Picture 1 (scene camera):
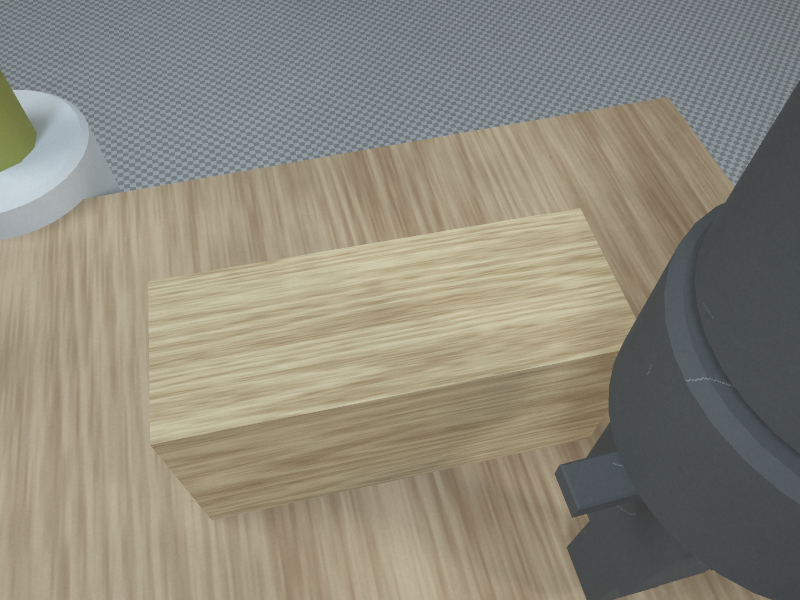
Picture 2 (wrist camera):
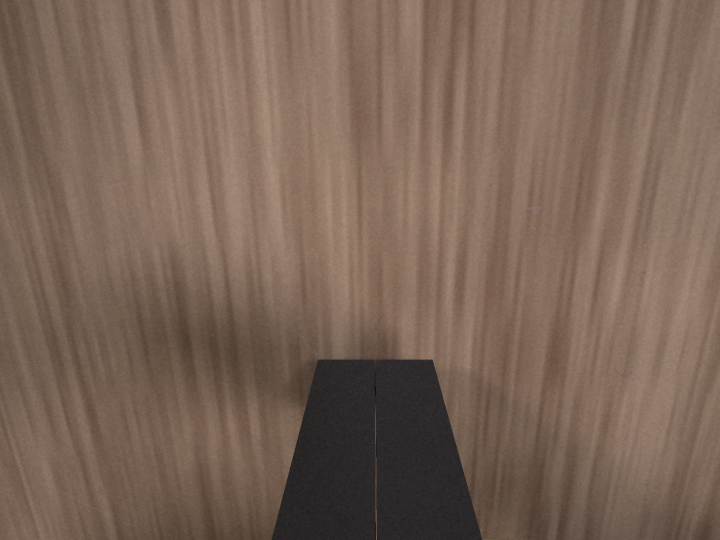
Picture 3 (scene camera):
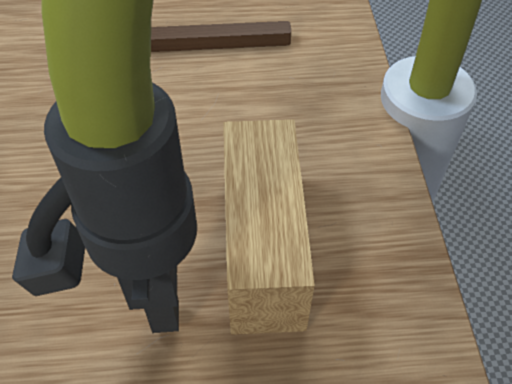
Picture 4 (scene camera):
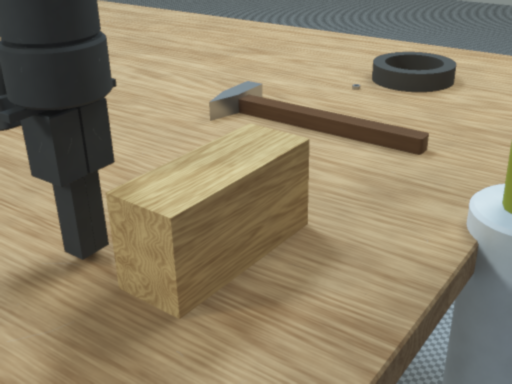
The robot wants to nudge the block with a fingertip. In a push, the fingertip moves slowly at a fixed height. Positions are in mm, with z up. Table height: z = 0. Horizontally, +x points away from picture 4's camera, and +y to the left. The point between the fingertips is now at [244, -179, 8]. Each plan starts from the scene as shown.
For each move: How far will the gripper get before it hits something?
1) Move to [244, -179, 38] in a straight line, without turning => All the way
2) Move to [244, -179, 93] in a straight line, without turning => All the way
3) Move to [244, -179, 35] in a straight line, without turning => All the way
